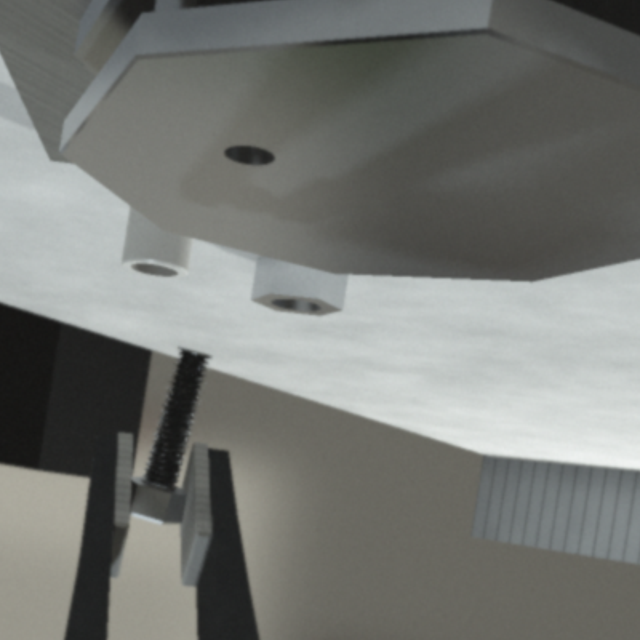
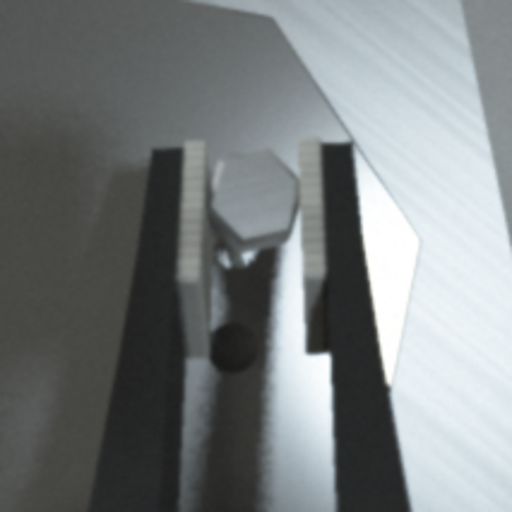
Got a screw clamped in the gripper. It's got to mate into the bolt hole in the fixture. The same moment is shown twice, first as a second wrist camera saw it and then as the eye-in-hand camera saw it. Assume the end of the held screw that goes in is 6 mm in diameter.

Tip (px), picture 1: [195, 350]
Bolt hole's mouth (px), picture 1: [249, 155]
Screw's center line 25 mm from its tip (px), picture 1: [153, 502]
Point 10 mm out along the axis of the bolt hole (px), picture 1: [238, 225]
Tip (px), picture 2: [236, 245]
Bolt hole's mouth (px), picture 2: [232, 348]
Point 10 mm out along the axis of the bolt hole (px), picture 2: [230, 352]
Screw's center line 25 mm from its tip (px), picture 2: [253, 200]
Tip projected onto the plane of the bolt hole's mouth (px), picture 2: [240, 250]
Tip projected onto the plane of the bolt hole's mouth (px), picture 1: [221, 183]
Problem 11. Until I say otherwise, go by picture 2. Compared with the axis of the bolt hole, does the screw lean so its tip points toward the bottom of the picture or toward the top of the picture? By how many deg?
Down, 9°
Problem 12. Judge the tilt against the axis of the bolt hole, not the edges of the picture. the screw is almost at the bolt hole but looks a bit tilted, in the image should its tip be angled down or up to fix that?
its tip should be angled up.
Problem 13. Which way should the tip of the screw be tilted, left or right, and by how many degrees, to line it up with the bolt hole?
Right, 5 degrees
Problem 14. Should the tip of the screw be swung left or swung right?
It should be swung right.
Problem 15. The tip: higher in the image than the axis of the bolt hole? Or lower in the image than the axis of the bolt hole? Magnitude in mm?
Higher, 13.7 mm
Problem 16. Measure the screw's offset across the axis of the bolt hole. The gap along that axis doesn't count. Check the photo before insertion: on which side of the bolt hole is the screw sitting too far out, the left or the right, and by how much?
The right, 1.1 mm
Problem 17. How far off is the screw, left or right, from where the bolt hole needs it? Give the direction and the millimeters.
1.1 mm right
